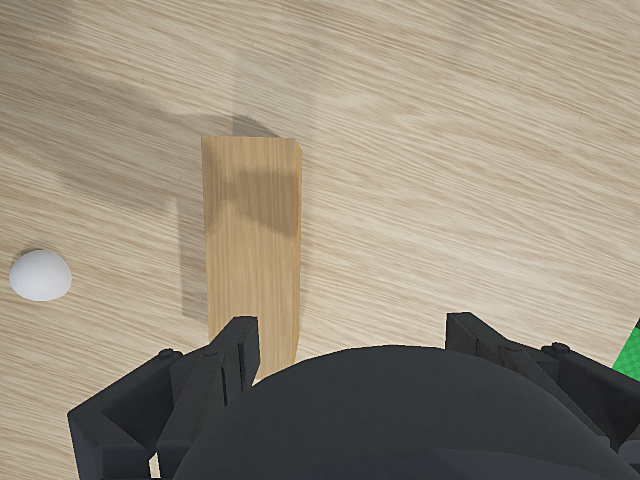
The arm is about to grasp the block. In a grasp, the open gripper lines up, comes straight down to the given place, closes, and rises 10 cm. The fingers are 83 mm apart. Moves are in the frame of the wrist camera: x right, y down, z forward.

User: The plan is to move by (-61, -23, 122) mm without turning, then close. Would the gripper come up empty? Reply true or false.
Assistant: false

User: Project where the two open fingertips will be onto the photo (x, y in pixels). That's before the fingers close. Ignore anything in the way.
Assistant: (216, 265) and (313, 263)

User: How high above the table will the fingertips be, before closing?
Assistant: 22 mm
